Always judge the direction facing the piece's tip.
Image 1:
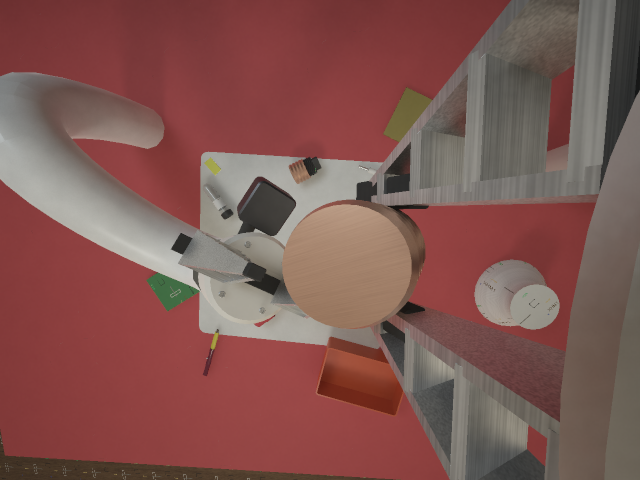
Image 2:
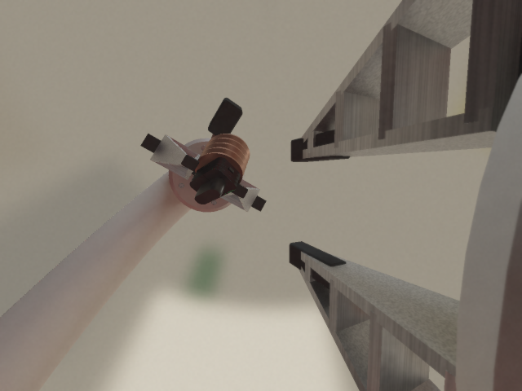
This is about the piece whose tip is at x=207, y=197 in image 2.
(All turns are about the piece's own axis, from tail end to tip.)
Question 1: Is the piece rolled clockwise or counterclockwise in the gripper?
clockwise
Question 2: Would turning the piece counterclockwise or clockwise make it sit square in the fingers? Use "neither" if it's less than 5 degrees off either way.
counterclockwise
